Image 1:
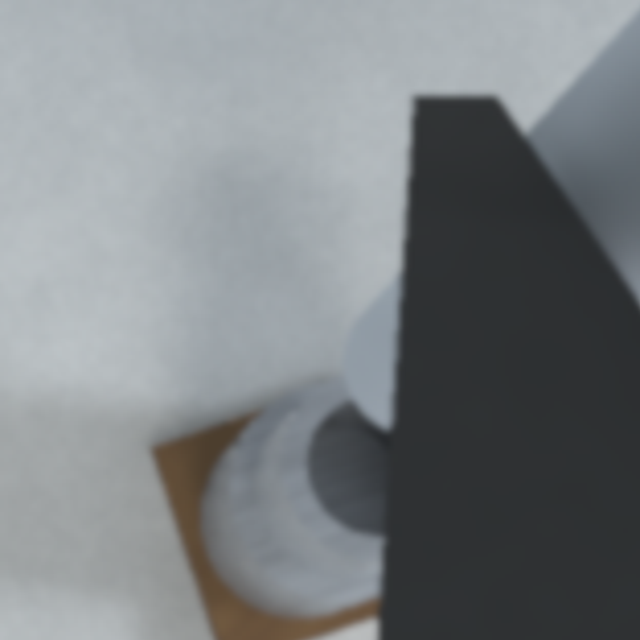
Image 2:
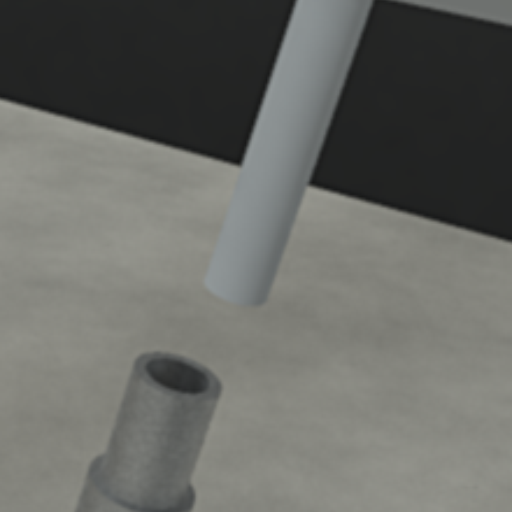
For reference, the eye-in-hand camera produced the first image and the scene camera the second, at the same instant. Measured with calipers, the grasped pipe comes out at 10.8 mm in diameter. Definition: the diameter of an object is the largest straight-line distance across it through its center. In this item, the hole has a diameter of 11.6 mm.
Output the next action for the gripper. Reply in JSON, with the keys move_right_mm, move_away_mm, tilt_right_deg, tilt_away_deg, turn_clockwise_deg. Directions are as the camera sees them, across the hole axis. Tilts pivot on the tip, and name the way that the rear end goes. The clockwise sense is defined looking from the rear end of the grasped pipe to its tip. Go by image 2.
{"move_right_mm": -4.5, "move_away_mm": 3.1, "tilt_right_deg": 0, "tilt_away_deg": 0, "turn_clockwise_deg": 0}
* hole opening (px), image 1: [376, 465]
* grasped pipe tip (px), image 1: [414, 363]
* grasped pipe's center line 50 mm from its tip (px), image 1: [562, 237]
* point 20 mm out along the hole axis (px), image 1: [417, 437]
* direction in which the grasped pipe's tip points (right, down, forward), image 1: [0.00, 0.24, 0.97]
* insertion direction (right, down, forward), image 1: [0.00, 0.24, 0.97]
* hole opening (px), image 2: [177, 375]
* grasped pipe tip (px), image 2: [235, 289]
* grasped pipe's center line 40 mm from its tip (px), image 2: [312, 65]
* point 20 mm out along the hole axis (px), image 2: [211, 274]
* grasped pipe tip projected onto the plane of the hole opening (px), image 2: [200, 392]
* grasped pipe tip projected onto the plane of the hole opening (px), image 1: [373, 398]
